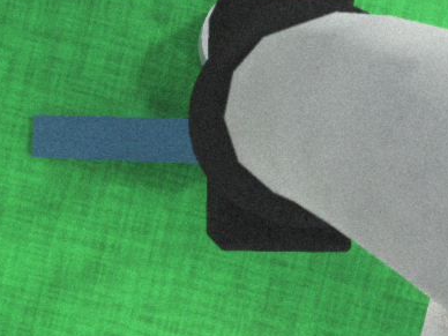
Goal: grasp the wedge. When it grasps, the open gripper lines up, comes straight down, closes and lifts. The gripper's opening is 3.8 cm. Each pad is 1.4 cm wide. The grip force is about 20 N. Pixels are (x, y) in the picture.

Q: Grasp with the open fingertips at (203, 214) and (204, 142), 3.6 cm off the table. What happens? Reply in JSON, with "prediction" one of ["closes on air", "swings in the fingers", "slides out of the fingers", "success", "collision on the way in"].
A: {"prediction": "closes on air"}
